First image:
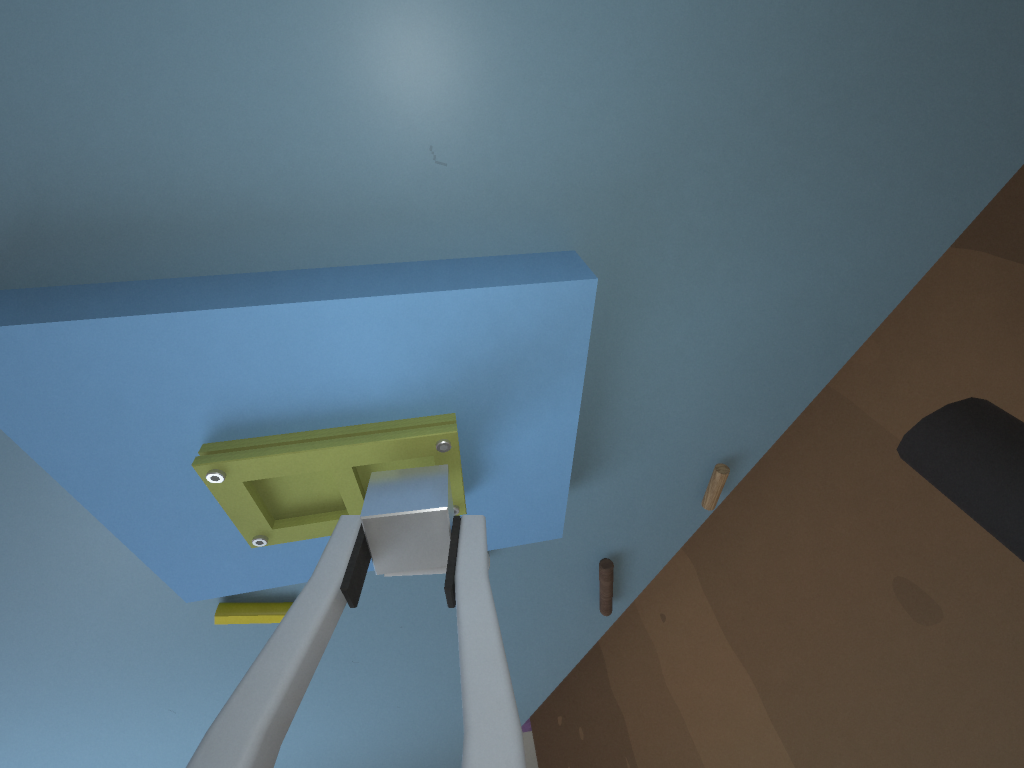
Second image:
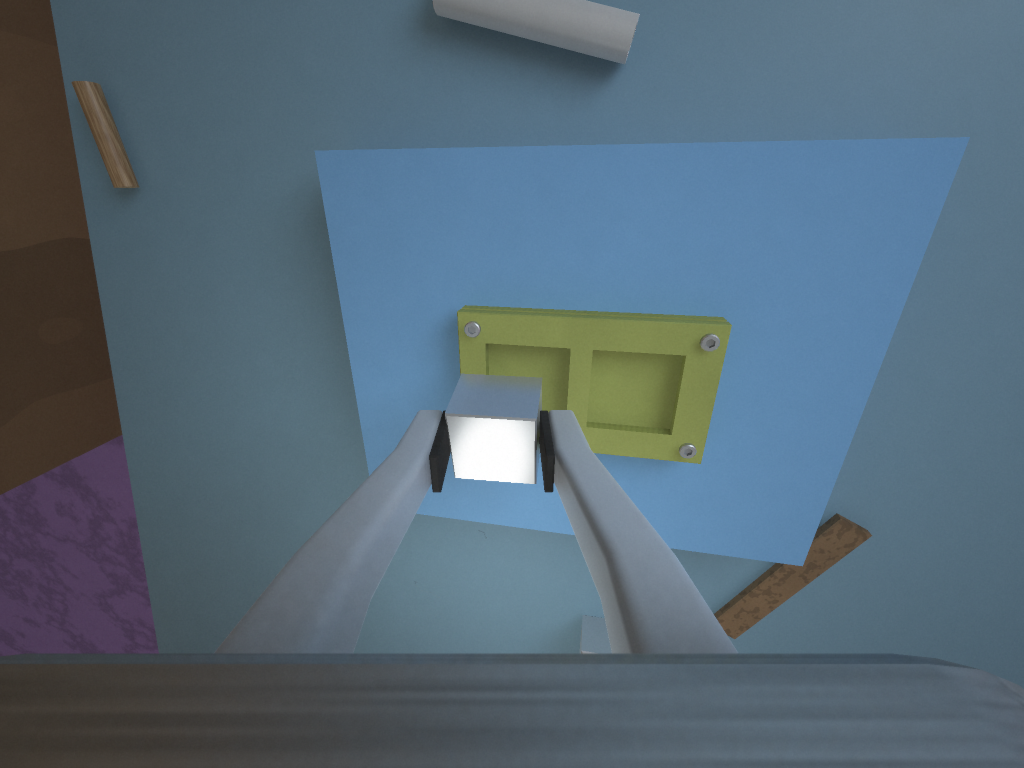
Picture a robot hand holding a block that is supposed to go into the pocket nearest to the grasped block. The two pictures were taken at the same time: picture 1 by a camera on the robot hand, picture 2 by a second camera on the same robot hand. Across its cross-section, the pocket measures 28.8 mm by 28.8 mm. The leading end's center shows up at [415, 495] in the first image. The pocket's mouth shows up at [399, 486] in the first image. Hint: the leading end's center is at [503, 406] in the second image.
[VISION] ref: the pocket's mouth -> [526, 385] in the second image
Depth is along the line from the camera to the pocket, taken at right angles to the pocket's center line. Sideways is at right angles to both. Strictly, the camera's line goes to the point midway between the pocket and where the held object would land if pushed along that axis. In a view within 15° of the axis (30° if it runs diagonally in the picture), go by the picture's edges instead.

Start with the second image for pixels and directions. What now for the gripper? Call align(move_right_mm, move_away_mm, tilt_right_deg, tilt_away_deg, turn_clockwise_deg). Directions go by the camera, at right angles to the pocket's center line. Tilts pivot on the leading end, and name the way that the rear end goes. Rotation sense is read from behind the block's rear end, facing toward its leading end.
align(4.5, -6.5, -6, -9, 0)
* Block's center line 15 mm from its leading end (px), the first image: [412, 527]
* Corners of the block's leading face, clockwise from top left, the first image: [373, 472], [446, 464], [453, 516], [386, 524]
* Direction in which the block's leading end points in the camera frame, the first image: [-0.13, -0.46, 0.88]
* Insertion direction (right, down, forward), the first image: [-0.18, -0.61, 0.77]
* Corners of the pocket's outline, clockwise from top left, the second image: [485, 343], [570, 348], [565, 425], [487, 418]
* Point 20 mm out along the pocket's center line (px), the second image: [516, 411]
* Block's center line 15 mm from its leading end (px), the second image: [496, 436]
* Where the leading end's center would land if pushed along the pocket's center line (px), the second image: [508, 395]
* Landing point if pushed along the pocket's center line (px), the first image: [415, 476]
